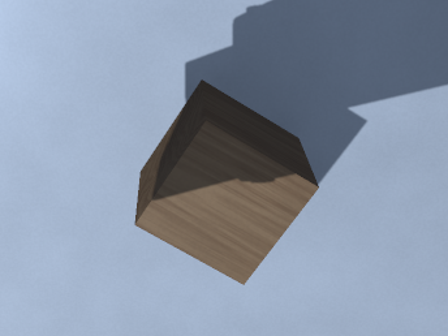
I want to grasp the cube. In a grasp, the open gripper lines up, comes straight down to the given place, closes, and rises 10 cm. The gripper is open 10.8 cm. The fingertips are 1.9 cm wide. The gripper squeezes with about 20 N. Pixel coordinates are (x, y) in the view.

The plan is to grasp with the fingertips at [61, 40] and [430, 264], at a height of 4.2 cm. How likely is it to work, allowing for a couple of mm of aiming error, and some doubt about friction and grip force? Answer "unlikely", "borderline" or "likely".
unlikely
